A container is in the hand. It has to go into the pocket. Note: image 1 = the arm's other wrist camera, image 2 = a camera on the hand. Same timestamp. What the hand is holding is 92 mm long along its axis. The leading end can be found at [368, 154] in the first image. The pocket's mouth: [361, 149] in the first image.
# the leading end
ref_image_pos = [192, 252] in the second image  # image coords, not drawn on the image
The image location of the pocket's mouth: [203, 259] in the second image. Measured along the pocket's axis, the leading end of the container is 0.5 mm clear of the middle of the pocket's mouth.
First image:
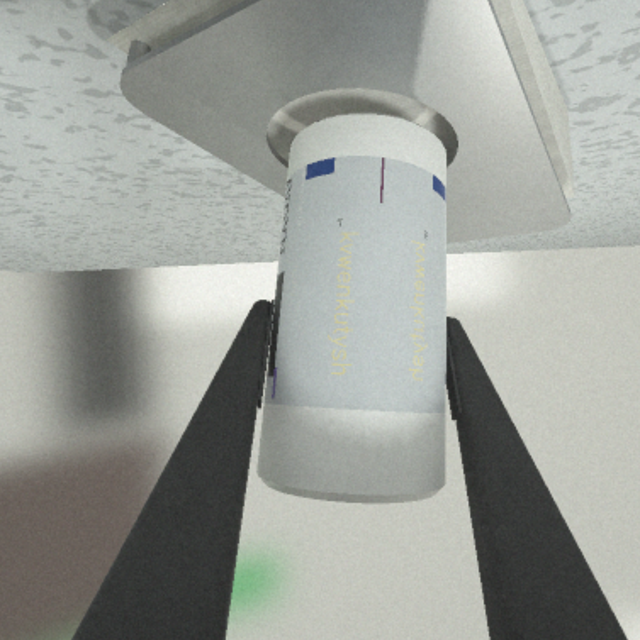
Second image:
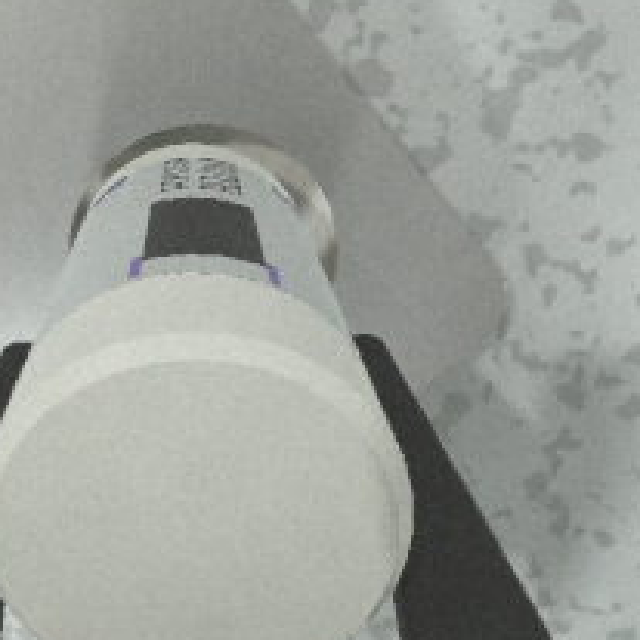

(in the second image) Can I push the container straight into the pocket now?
Yes. It's lined up and straight, so slide it straight in.
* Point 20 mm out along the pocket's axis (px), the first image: [357, 212]
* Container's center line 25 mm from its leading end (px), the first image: [363, 232]
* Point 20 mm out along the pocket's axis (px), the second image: [205, 293]
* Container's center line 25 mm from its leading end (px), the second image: [192, 298]
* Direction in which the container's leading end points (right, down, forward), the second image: [0.01, -0.36, 0.93]
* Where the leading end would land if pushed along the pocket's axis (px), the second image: [192, 252]
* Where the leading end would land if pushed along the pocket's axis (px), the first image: [368, 153]
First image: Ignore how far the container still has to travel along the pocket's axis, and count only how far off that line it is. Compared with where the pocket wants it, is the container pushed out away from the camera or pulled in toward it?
Pushed out
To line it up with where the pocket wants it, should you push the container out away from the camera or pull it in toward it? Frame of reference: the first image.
Pull in
